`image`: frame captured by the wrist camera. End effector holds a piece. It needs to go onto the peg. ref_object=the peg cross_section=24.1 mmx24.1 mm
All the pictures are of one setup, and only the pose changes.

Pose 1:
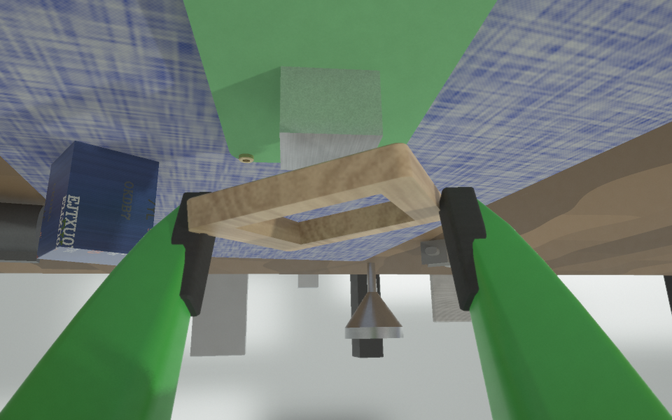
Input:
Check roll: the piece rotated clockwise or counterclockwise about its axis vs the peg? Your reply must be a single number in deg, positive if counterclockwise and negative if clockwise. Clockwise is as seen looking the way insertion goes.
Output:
+28
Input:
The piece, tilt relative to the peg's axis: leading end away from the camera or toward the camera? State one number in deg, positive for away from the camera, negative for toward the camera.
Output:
-1
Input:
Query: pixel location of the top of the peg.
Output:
(327, 154)

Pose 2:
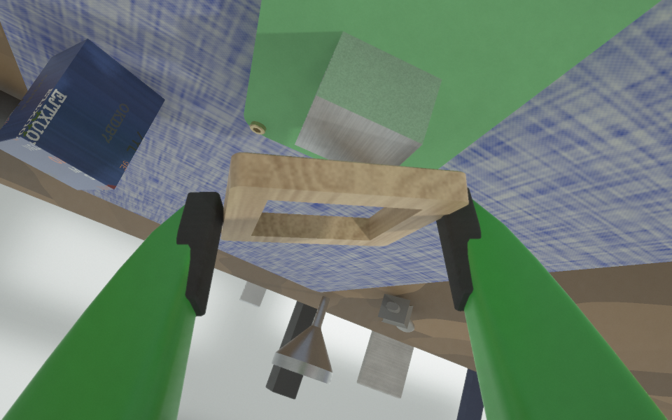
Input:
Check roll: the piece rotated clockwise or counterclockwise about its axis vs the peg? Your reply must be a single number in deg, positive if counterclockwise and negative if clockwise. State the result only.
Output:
-1
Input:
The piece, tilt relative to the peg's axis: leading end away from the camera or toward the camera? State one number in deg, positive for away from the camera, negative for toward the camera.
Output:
-4
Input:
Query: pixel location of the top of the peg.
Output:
(352, 144)

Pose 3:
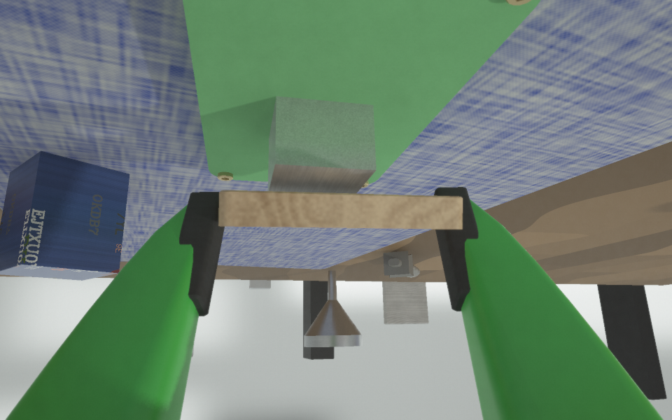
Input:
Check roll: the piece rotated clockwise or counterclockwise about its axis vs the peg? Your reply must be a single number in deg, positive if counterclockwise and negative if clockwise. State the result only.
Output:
+1
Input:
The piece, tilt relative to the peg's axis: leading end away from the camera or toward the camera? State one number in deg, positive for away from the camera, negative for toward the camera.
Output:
-15
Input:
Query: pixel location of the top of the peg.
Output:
(317, 183)

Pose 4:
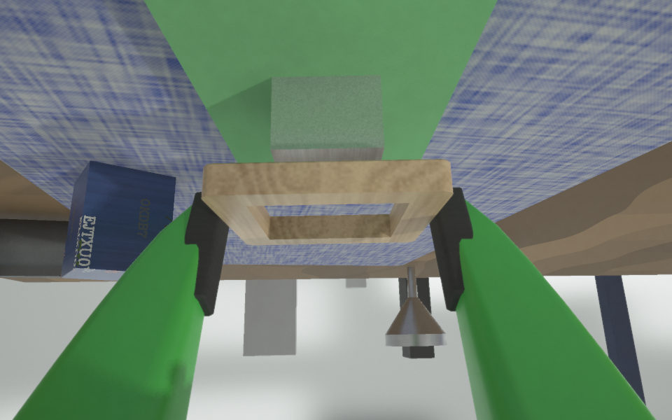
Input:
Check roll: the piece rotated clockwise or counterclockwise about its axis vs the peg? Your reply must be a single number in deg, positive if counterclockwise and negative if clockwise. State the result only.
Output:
0
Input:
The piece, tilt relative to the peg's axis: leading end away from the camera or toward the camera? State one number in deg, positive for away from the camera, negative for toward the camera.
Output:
0
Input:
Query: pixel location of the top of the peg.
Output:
(328, 168)

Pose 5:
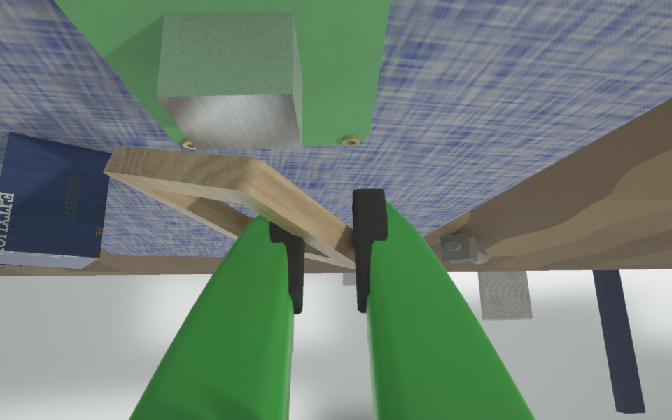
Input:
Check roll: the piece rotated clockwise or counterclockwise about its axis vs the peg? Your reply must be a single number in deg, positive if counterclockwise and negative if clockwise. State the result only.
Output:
+31
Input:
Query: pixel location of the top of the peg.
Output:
(238, 125)

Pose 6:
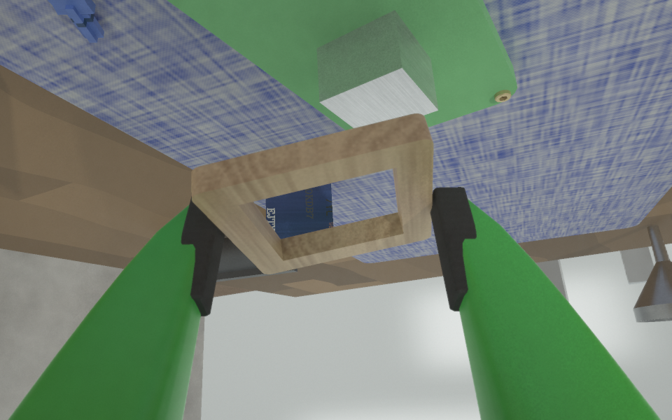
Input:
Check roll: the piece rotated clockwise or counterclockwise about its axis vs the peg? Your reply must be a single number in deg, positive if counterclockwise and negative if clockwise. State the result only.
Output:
-24
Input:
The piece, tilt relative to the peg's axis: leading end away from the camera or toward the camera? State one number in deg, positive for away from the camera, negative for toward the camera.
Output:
+9
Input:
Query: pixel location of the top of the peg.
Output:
(380, 106)

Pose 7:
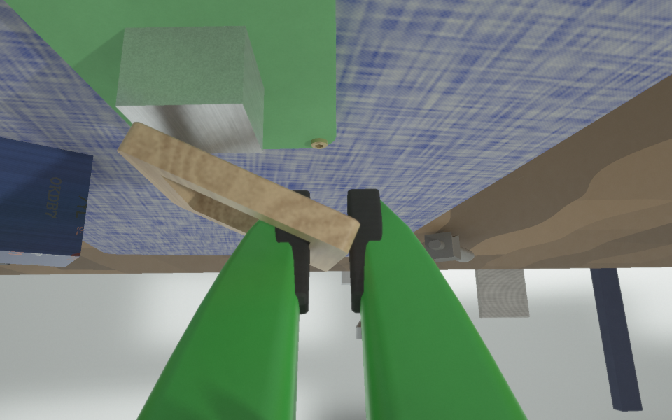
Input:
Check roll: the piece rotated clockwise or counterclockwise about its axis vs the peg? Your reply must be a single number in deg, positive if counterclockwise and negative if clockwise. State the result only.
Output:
-7
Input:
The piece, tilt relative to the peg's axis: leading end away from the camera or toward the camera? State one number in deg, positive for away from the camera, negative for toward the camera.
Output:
-7
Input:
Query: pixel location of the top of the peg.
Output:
(197, 132)

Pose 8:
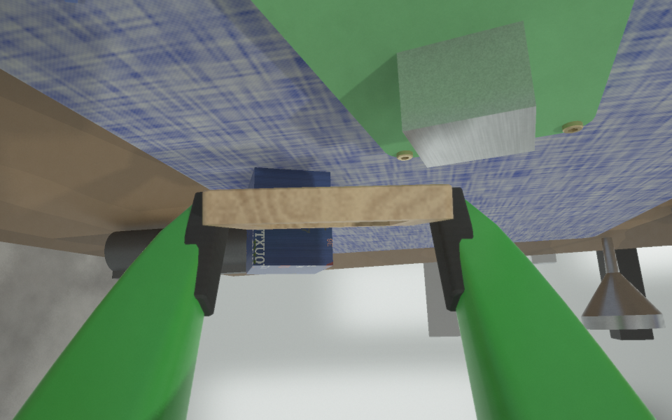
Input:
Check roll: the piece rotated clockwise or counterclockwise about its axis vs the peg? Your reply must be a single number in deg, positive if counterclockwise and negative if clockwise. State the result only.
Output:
-23
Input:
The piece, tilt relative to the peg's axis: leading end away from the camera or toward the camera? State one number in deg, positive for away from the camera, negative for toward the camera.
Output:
-10
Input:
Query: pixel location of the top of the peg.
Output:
(472, 141)
